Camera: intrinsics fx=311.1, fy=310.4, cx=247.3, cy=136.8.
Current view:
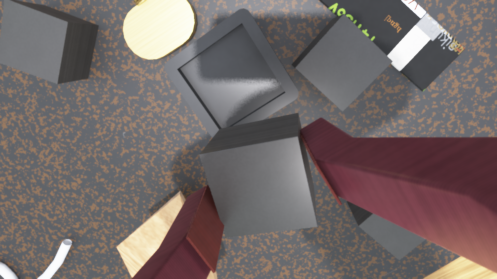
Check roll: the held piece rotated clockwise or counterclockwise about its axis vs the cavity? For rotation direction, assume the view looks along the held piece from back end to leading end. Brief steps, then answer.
Across its leading end, its midline runs from [230, 164] to [306, 150]
Matched to the cavity, that would run from [235, 175] to [301, 138]
So it's rolled about 19° clockwise
Final answer: clockwise

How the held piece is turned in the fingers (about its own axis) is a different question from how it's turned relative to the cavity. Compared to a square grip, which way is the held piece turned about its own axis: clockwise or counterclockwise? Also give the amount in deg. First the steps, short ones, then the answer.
Across its leading end, its midline runs from [230, 164] to [306, 150]
Square in the fingers, that would run from [235, 174] to [301, 139]
So it's rolled about 19° clockwise
Final answer: clockwise, 19°

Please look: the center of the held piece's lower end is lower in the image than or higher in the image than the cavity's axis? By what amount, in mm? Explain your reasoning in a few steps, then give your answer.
Leading end at [267, 157], cavity at [231, 80]
Gap along the axis ≈ 21.3 mm
Pushed straight in, it lands at [268, 141]
Its miss has a component of 60.1 px toward the bottom of the picture
Scale that way ≈ 2.2 px/mm
Offset = 60.1 / 2.2 = 27.3 mm
Final answer: lower, 27.3 mm

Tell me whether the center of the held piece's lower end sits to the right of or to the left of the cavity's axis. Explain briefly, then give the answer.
Leading end at [267, 157], cavity at [231, 80]
Gap along the axis ≈ 21.3 mm
Pushed straight in, it lands at [268, 141]
Its miss has a component of 37.0 px right
Scale that way ≈ 2.24 px/mm
Offset = 37.0 / 2.24 = 16.5 mm
Final answer: right

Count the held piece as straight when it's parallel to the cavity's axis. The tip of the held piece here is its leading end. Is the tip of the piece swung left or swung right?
It's swung right.

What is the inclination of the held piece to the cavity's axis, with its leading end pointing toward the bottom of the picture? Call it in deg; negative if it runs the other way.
-3
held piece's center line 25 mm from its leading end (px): [259, 188]
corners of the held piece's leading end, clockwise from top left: [220, 128], [298, 112], [313, 186], [239, 197]
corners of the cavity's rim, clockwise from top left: [177, 69], [241, 23], [285, 92], [221, 132]
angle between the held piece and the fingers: 8°
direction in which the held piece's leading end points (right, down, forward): [0.16, -0.32, 0.93]
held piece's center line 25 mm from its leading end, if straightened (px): [266, 185]
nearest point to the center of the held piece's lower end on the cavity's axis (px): [223, 87]
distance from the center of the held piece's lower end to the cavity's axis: 32.0 mm
